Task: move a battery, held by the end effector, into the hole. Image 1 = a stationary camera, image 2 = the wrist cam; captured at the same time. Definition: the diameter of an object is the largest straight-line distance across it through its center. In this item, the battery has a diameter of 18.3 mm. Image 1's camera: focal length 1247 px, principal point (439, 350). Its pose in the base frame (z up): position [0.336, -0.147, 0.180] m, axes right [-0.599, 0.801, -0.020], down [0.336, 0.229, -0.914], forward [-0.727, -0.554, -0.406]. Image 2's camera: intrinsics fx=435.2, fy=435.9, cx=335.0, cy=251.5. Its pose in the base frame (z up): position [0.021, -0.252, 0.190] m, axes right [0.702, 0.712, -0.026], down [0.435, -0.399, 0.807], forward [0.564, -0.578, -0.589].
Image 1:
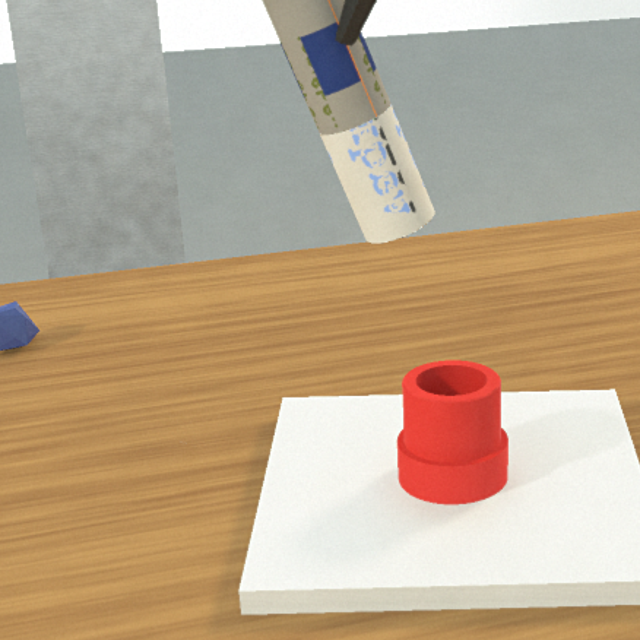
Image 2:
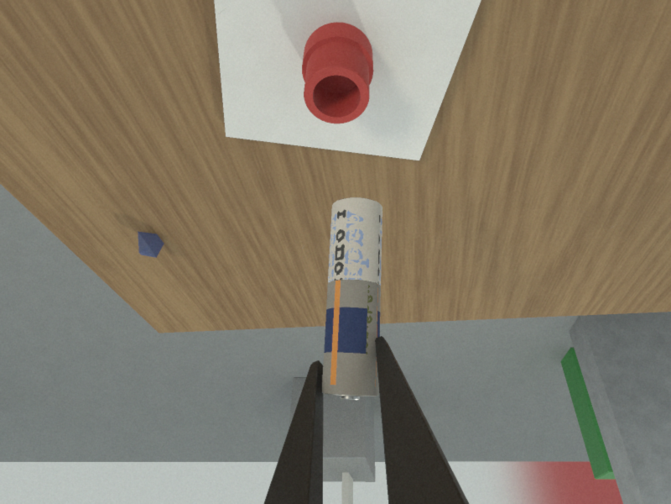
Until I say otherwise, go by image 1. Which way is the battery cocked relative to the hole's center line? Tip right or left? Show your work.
Tip at (400, 226)
50 mm back along its center line: (319, 34)
If it were straight, that would be at (393, 18)
The difference has a component of 74.4 px left
At about 4.36 px/mm, that's 74.4 / 4.36 = 17.1 mm
Its tail end leans asin(17.1 / 50) = 20° that way, so its tip points right
Answer: Right
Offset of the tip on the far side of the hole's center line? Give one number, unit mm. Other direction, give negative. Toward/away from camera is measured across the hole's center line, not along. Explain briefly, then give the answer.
Image 1: tip at (400, 226), hole at (451, 380)
Image 2: tip at (357, 206), hole at (336, 97)
Let g be the gap along the axis, d the offset away from image 1's camera, and s the offset to the right in image 1
s ≈ -12.0 mm
In image 1 it looks 37.9 mm out along the axis: 0.9 g + 0.43 d + 0.01 s = 37.9
In image 2 it looks 9.1 mm across the axis (right is positive): -1.0 d + 0.1 s = 9.1
Solving: g = 47.2 mm, d = -10.3 mm
Answer: -10.3
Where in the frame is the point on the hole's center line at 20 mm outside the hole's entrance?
(450, 311)
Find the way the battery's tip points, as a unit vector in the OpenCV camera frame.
[0.36, 0.84, 0.40]
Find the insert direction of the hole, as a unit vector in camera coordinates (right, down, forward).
[0.02, 0.91, 0.41]
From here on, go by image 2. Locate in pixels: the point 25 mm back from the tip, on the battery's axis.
(354, 273)
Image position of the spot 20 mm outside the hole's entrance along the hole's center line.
(335, 129)
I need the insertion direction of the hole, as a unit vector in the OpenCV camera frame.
[0.03, -0.81, 0.59]
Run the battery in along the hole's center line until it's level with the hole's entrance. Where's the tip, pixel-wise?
(356, 124)
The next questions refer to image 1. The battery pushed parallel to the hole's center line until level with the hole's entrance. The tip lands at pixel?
(406, 398)
